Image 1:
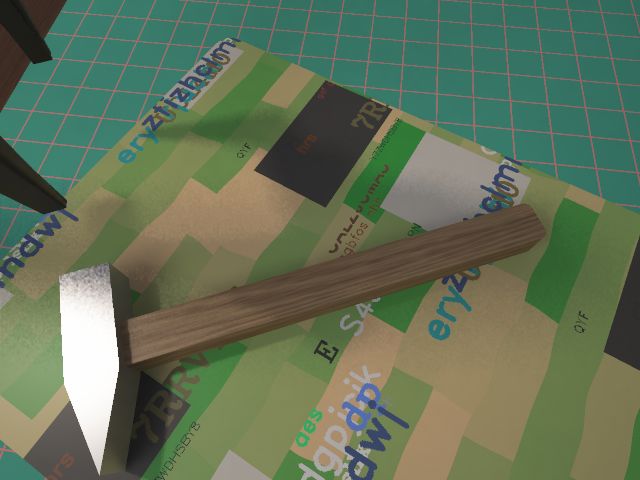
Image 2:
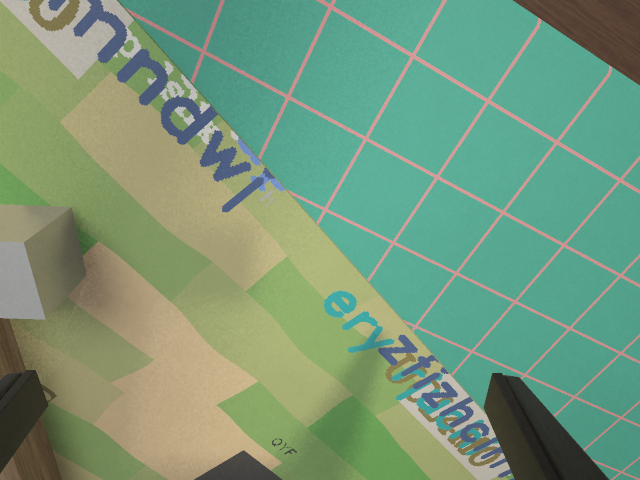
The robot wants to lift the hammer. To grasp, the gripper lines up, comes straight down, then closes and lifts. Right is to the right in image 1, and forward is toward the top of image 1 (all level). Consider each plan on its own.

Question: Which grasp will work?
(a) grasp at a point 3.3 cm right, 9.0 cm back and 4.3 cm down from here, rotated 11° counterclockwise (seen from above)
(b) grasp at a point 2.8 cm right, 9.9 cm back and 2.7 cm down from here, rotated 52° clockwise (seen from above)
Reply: (a)

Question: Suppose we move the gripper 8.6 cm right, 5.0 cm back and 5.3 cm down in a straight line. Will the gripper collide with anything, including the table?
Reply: Yes

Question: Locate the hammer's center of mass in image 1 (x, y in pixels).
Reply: [136, 337]

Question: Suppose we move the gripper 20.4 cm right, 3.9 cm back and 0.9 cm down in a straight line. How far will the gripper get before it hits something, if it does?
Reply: All the way

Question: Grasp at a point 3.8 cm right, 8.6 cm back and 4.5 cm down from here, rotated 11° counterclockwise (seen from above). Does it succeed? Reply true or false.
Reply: true
